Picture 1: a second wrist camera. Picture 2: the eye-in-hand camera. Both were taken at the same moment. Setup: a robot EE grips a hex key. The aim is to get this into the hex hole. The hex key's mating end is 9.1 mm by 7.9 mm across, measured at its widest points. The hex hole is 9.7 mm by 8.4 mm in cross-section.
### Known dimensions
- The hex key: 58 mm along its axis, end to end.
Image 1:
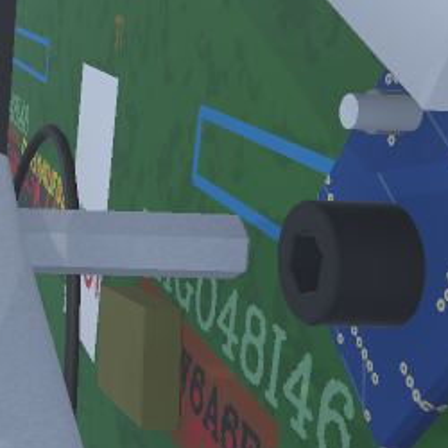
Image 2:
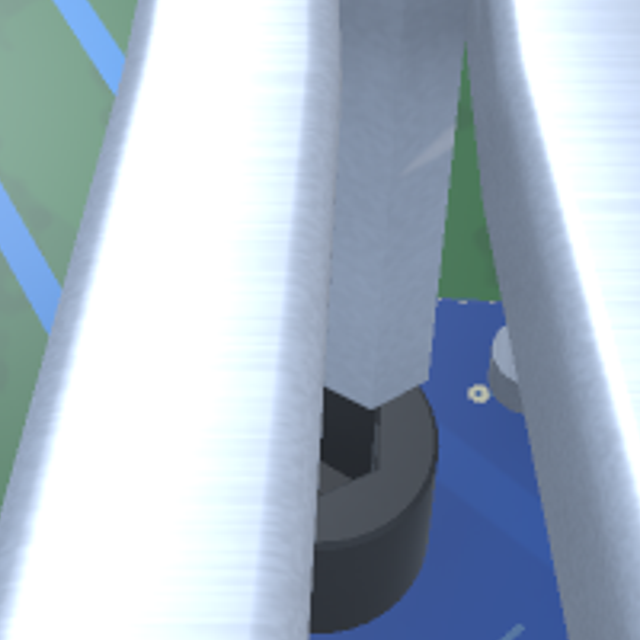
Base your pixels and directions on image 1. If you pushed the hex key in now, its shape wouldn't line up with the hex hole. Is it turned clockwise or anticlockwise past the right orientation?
It's turned anticlockwise past it.
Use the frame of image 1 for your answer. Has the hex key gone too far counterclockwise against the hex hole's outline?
Yes
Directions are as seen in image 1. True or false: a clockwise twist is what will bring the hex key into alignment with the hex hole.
True
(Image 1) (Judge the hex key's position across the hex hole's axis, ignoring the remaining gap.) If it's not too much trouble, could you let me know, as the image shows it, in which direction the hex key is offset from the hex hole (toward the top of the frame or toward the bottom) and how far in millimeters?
Toward the top of the frame, 1.8 mm
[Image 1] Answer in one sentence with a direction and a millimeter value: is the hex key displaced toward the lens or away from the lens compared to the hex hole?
It is displaced 2.7 mm toward the lens.
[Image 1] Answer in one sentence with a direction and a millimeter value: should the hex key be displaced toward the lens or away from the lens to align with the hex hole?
It should be displaced 2.7 mm away from the lens.
